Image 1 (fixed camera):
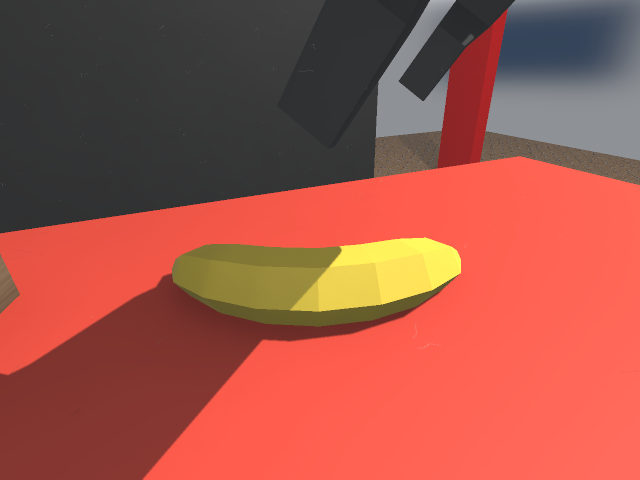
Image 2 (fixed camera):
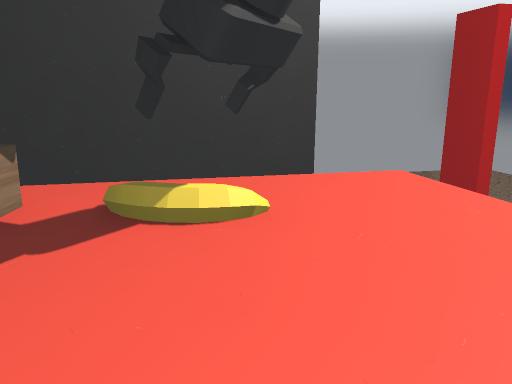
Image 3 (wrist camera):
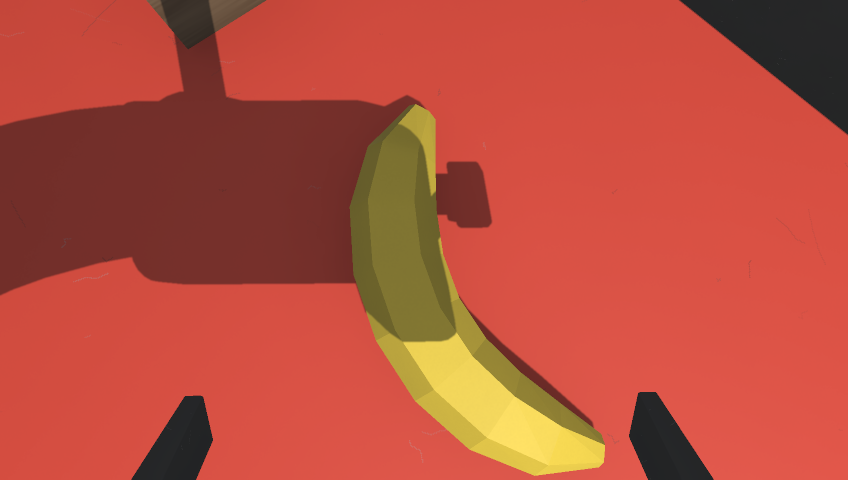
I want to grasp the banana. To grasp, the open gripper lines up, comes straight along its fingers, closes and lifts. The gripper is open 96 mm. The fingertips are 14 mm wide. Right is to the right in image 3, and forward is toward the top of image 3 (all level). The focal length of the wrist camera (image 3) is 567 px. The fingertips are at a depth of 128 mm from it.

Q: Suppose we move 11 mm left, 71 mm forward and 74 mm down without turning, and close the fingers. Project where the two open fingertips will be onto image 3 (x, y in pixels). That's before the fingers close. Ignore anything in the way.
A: [263, 189] and [521, 188]

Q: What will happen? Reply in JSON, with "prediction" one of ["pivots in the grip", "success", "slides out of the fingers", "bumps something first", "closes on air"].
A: {"prediction": "success"}

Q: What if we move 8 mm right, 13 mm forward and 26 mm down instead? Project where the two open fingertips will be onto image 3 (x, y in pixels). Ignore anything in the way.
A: [275, 352] and [624, 349]

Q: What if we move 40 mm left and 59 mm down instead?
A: [153, 389] and [446, 387]

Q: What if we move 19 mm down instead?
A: [235, 408] and [605, 405]
